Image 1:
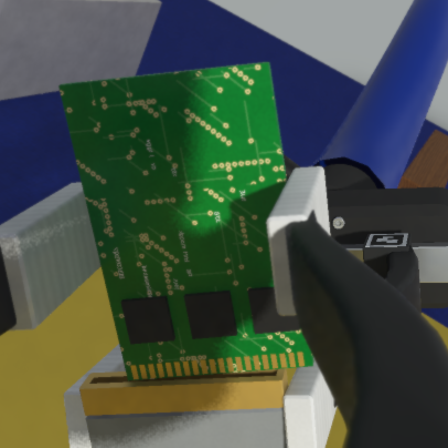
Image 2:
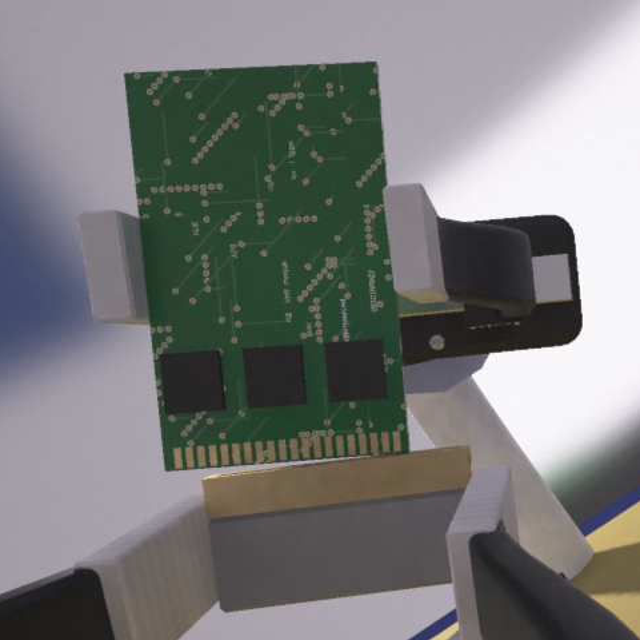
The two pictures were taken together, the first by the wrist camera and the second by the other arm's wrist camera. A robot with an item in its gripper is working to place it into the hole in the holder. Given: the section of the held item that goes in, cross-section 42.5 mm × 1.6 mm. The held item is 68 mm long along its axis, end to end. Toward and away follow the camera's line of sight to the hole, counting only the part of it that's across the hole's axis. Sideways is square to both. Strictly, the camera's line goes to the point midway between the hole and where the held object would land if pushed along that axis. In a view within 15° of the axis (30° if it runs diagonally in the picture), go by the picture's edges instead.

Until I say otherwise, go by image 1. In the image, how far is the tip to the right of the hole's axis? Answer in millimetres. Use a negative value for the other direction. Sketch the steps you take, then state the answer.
Tip at [220, 371], hole at [183, 376]
Gap along the axis ≈ 1.0 mm
Pushed straight in, it lands at [221, 375]
Its miss has a component of 37.7 px to the right
Scale that way ≈ 4.71 px/mm
Offset = 37.7 / 4.71 = 8.0 mm
Answer: 8.0
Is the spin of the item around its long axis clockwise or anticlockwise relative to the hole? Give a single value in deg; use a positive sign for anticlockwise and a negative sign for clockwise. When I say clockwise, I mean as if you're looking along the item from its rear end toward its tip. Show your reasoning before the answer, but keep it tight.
Across its tip, its midline runs from [130, 378] to [312, 364]
Matched to the hole, that would run from [130, 378] to [312, 364]
So it's rolled about 0°
Answer: 0
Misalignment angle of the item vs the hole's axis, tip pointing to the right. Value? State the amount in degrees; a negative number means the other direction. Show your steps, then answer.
Tip at [220, 371]
50 mm back along its center line: [180, 161]
If it were straight, that would be at [189, 160]
The difference has a component of 9.2 px to the left
At about 5.1 px/mm, that's 9.2 / 5.1 = 1.8 mm
Its rear end leans asin(1.8 / 50) = 2° that way, so its tip points to the right
Answer: 2
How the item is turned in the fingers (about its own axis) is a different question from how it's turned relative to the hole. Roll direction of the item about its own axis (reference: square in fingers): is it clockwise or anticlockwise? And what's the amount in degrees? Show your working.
Across its tip, its midline runs from [130, 378] to [312, 364]
Square in the fingers, that would run from [130, 378] to [312, 364]
So it's rolled about 0°
Answer: 0 deg
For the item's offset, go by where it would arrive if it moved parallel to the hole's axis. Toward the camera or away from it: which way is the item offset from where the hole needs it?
Toward
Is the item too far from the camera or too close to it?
Too close to the camera, by 3.6 mm.
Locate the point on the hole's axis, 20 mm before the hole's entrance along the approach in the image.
[170, 297]
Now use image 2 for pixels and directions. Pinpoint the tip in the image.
[289, 461]
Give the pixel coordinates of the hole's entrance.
[339, 461]
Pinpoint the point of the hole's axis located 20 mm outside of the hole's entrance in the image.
[325, 349]
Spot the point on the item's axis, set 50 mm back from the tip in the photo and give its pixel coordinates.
[263, 176]
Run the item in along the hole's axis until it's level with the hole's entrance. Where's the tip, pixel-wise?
[290, 466]
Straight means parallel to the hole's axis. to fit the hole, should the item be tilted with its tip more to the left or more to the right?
right
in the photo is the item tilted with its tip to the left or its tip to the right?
left
